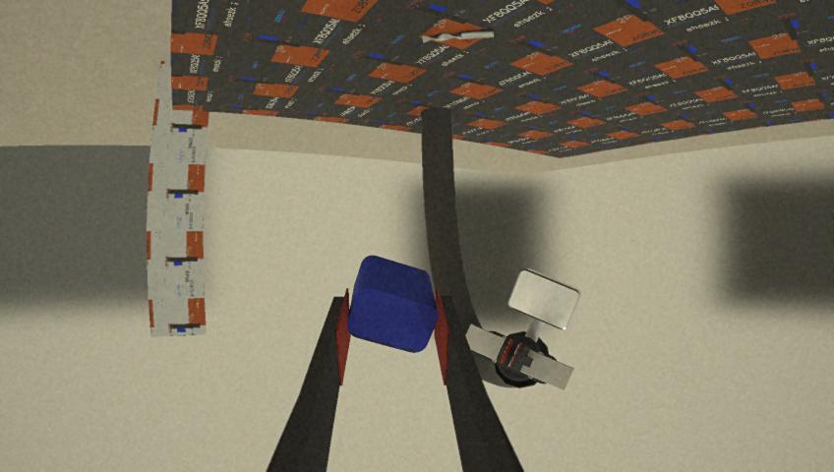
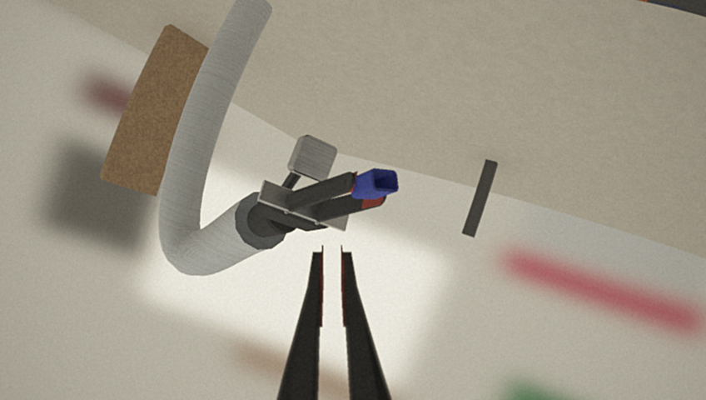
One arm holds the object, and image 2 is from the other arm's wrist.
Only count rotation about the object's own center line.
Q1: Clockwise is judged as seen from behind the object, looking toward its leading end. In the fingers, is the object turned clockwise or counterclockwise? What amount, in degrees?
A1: Clockwise, 18°

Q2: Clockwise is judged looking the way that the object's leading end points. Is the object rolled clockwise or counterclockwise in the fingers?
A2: Clockwise

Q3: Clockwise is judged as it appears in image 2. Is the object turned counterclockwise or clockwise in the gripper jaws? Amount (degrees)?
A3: Counterclockwise, 18°
